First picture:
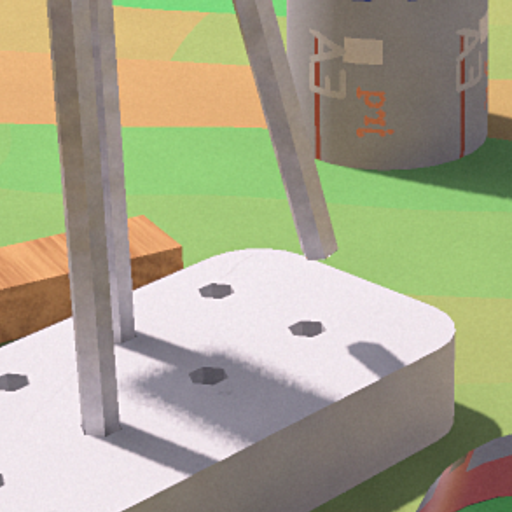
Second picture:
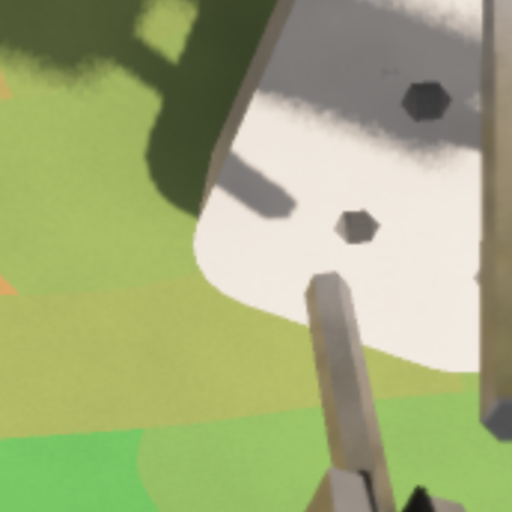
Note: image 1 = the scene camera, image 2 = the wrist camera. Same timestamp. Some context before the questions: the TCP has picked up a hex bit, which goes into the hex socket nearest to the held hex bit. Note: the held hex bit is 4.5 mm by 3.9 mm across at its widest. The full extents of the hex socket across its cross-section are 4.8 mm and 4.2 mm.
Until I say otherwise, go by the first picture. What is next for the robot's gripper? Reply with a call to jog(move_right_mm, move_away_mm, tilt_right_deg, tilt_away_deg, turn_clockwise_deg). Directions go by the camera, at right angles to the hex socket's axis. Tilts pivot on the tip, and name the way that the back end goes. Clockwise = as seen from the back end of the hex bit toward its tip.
jog(-1.8, 1.7, 12, 5, -1)
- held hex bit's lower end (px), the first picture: [320, 252]
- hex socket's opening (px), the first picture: [307, 328]
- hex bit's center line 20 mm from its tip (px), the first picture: [279, 99]
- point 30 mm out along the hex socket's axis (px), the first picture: [301, 89]
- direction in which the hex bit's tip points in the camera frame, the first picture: [0.22, 0.78, 0.58]
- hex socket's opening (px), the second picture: [356, 227]
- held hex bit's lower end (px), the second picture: [326, 288]
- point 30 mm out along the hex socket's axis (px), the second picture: [336, 439]
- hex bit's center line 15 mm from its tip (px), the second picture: [342, 374]
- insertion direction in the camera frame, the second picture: [0.15, -0.74, 0.65]
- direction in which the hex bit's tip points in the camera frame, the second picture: [0.00, -0.62, 0.78]
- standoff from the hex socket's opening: 10.7 mm
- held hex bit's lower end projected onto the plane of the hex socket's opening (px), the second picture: [334, 219]
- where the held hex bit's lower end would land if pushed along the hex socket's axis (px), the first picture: [322, 334]
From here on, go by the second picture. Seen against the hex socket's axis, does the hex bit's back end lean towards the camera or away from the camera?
towards
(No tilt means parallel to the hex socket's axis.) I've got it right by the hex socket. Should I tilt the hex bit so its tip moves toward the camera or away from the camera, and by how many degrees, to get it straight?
Tip toward the camera, 10°
